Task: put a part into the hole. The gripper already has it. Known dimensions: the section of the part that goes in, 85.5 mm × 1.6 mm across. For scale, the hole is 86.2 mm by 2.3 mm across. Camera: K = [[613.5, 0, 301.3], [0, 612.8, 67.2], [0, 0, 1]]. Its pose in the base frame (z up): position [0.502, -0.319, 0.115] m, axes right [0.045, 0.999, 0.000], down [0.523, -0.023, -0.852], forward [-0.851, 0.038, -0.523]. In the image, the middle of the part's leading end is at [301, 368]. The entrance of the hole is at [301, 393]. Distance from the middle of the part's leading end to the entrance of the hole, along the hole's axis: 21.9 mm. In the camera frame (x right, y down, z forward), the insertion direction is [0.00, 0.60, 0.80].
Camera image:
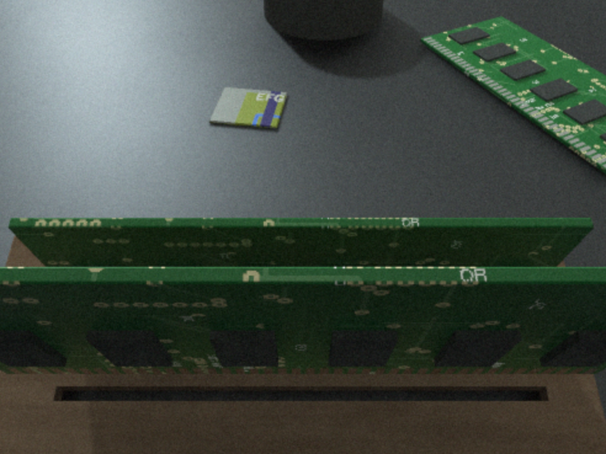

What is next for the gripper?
It's lined up and straight, so slide it straight in.
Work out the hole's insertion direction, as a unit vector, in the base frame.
[-0.36, 0.02, -0.93]
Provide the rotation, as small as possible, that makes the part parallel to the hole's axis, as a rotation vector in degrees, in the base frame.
[0, 0, 0]
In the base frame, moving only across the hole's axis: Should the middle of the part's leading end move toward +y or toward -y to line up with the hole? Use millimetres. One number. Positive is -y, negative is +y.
0.1
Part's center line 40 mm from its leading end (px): [301, 277]
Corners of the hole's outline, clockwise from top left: [64, 386], [537, 386], [540, 401], [61, 401]
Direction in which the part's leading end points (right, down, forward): [0.00, 0.61, 0.80]
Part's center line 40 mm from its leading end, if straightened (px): [301, 277]
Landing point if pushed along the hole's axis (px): [301, 394]
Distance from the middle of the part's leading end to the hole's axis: 0.2 mm
